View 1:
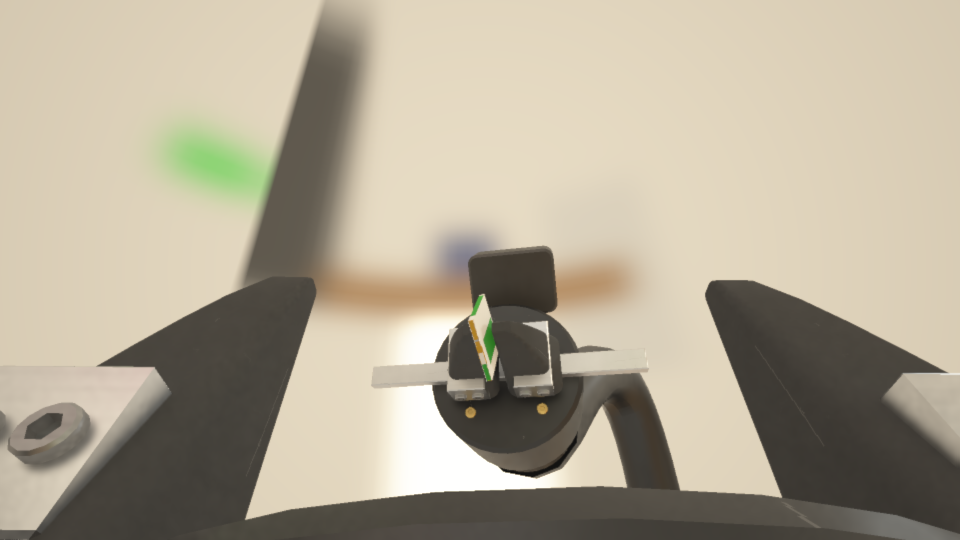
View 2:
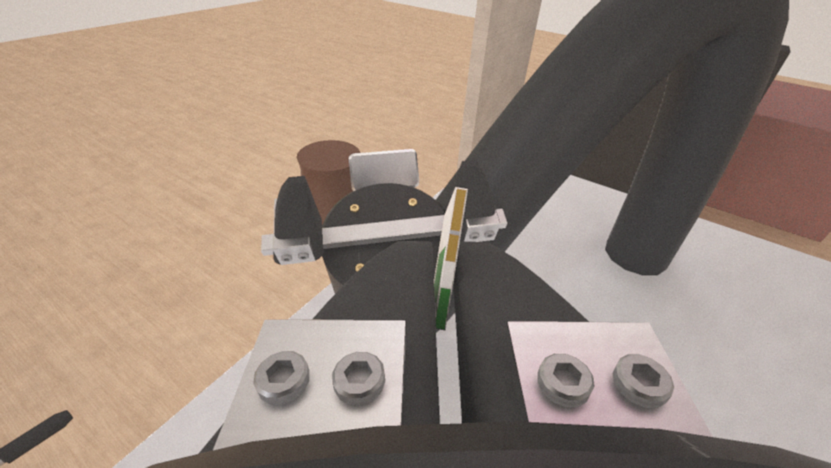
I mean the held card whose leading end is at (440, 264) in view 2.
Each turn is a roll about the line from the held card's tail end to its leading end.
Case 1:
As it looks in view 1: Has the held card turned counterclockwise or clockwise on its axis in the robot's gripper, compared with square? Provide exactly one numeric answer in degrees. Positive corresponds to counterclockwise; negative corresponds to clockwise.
9.0

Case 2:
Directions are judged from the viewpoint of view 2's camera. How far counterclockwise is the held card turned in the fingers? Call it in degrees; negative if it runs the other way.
-9.0

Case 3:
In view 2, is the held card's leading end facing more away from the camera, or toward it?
away

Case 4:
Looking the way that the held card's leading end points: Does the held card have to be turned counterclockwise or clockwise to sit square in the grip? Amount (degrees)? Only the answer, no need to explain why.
9.0° counterclockwise

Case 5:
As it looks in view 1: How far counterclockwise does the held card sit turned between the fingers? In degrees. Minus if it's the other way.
9.0
